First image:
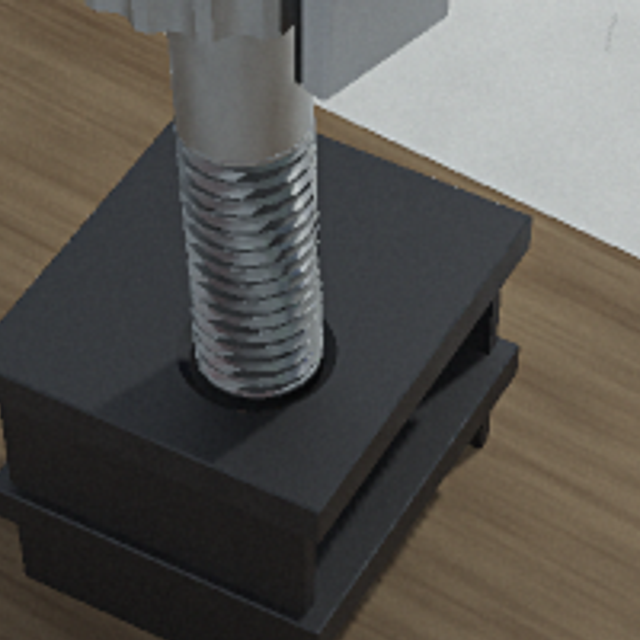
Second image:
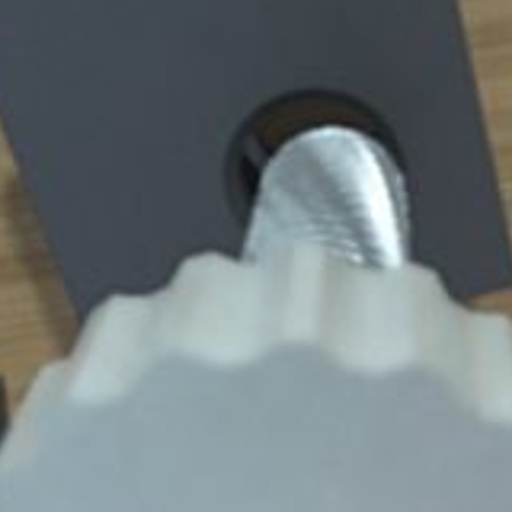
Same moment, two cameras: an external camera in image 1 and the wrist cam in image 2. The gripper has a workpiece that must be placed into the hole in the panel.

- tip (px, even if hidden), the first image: x=259, y=354
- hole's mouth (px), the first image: x=256, y=351
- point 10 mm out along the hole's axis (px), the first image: x=255, y=305
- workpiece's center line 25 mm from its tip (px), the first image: x=251, y=233
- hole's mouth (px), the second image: x=314, y=179
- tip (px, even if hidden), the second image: x=332, y=196
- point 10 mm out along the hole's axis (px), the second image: x=314, y=204
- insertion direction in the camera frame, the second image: [0.00, -0.47, 0.88]
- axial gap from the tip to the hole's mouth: 2.3 mm
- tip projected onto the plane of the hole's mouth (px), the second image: x=332, y=191
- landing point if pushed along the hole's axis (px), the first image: x=259, y=365

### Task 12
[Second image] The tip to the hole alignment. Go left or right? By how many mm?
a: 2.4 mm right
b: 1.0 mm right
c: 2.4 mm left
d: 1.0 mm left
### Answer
c

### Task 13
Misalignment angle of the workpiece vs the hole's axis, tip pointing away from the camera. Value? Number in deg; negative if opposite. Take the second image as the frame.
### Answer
0

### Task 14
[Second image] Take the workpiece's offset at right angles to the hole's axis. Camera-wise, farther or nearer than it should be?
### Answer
Farther

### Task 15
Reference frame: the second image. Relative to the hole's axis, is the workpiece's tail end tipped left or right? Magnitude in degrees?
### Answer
2° left

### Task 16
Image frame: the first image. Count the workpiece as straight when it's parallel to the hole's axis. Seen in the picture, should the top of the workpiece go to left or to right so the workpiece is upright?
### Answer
right

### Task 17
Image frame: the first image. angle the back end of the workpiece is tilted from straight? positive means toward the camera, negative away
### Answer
-2°
